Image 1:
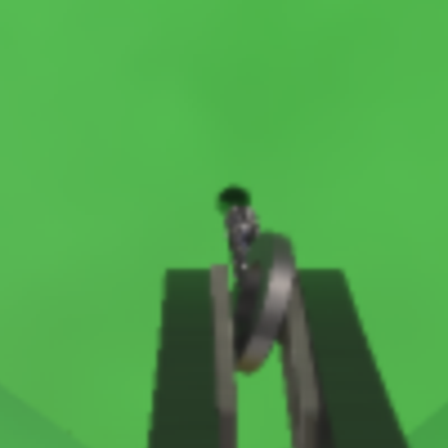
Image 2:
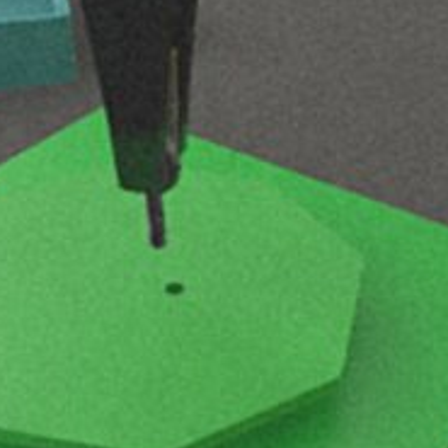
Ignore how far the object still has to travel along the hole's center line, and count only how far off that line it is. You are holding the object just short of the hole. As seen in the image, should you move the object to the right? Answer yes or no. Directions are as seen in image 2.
Yes
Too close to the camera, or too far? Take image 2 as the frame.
Too far.
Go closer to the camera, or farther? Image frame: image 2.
Closer.
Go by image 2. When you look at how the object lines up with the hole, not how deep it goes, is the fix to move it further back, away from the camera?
No
